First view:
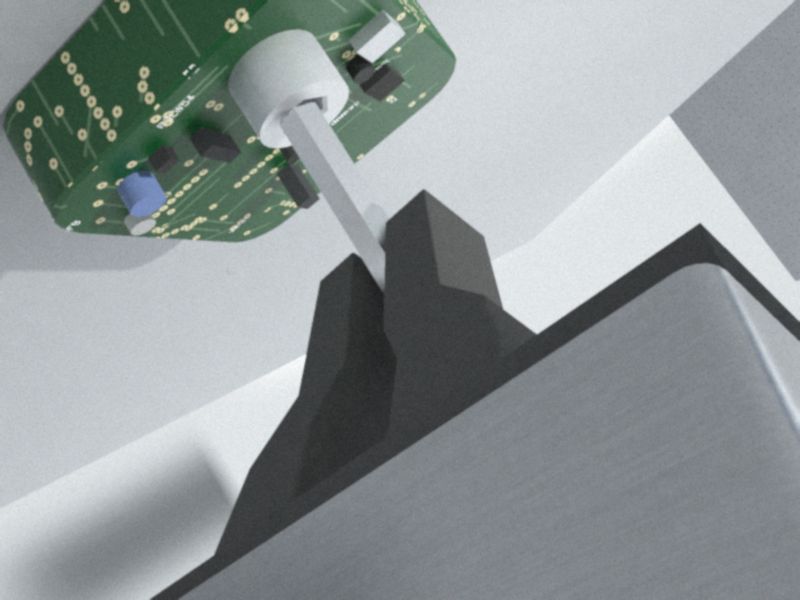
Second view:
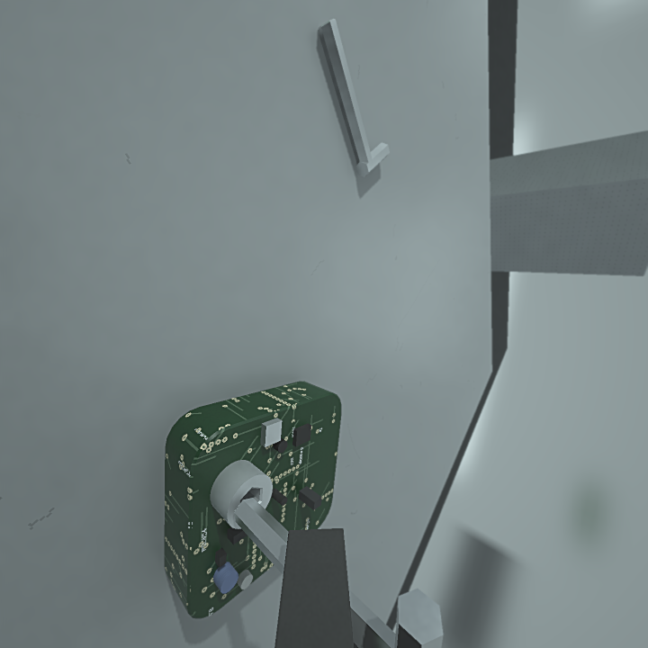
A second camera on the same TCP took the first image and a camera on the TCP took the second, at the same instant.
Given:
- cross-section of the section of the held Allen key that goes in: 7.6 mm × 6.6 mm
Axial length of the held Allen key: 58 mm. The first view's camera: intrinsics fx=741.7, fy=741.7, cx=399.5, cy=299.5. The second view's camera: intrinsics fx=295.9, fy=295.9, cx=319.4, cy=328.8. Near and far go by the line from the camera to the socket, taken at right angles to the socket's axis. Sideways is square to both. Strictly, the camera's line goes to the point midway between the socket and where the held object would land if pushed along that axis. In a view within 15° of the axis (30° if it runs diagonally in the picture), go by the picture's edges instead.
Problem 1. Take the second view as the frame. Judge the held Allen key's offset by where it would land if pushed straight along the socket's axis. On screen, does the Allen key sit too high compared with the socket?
No

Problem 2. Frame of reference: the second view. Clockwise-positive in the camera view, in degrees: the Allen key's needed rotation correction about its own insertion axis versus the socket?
11°

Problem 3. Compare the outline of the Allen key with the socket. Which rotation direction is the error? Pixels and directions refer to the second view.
Counterclockwise

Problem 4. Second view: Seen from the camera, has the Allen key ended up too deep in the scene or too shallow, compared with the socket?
Too shallow
